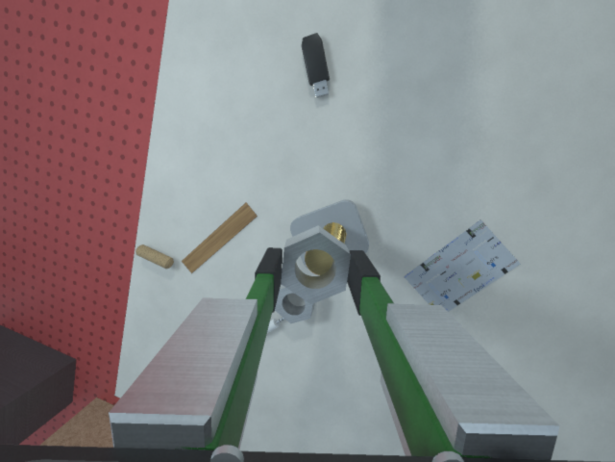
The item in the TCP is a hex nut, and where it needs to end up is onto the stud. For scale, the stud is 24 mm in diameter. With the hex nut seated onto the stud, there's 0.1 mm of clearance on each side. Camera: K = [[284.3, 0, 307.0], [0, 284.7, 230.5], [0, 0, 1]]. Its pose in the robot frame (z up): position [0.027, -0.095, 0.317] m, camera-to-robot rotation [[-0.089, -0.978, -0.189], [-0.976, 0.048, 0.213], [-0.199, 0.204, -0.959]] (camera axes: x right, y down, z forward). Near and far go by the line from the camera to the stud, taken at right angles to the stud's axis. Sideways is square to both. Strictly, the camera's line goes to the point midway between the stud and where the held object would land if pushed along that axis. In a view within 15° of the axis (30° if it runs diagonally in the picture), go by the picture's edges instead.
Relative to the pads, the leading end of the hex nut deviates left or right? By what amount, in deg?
0 deg
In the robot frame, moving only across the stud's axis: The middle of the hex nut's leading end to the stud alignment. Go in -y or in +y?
-y
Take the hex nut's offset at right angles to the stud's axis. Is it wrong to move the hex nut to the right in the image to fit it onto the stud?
No
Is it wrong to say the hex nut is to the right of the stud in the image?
Yes
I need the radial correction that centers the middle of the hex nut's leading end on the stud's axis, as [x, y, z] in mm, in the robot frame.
[-3.3, -2.8, 0.0]
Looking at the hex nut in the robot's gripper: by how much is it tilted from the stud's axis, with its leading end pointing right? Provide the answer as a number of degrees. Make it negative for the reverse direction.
-10
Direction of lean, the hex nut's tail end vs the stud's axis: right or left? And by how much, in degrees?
10 deg right
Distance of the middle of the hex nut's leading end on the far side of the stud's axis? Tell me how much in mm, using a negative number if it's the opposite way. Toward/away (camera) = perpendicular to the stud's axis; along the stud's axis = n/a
-1.3
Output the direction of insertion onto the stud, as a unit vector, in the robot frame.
[0.00, 0.00, -1.00]
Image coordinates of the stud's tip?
(320, 259)
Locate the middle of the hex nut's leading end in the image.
(314, 258)
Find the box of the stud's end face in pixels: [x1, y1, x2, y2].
[305, 244, 337, 275]
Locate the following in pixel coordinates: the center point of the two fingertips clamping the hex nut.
(315, 265)
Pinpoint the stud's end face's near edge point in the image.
(328, 246)
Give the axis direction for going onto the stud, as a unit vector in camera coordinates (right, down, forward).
[0.20, -0.20, 0.96]
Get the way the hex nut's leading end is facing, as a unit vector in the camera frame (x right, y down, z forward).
[0.00, -0.21, 0.98]
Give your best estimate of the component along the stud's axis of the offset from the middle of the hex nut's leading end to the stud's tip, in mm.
7.5
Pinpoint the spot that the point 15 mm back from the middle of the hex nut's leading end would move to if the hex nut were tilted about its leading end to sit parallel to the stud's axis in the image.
(310, 266)
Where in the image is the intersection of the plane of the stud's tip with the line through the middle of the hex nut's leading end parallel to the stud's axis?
(316, 255)
